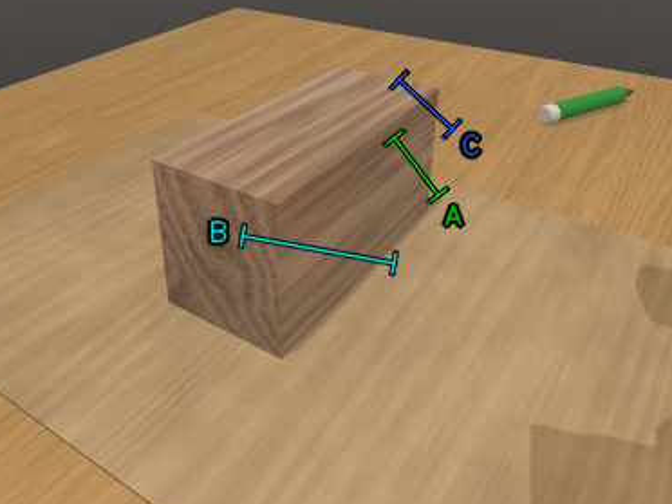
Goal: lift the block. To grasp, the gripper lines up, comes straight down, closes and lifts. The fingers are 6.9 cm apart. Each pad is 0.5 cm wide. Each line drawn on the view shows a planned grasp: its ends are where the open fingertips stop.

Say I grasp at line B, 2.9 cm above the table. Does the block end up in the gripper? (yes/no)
no
